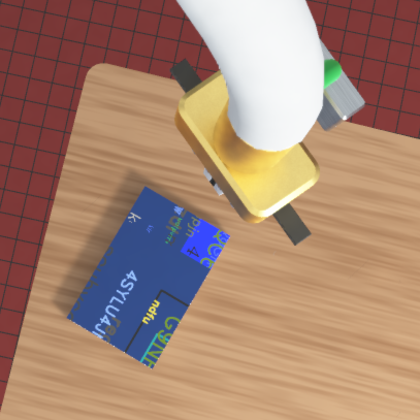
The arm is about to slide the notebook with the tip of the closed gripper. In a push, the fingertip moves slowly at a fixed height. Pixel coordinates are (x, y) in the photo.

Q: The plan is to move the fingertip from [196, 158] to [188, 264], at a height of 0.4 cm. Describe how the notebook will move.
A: It slides, and turns clockwise by about 25° (seen from above).
